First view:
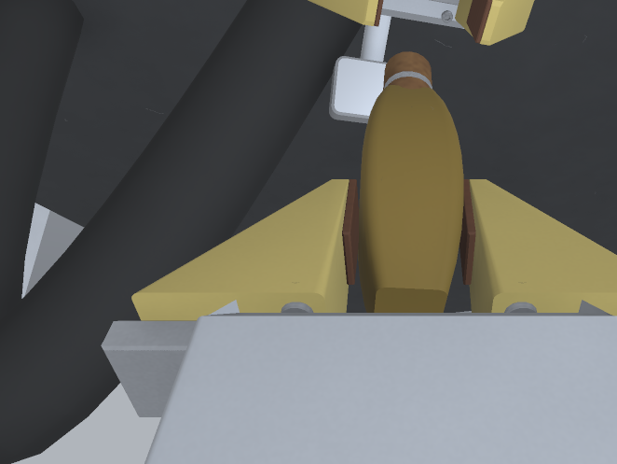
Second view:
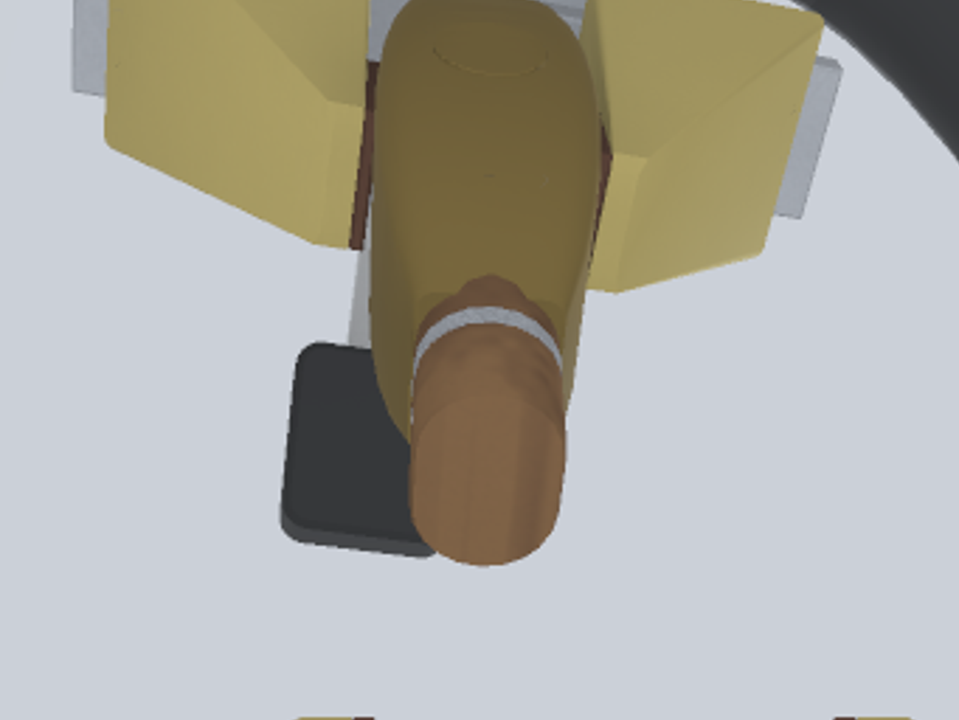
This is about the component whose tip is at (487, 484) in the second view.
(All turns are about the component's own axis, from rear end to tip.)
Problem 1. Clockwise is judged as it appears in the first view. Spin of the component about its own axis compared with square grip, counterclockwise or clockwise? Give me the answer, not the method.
Clockwise
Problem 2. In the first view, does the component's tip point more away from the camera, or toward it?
Away
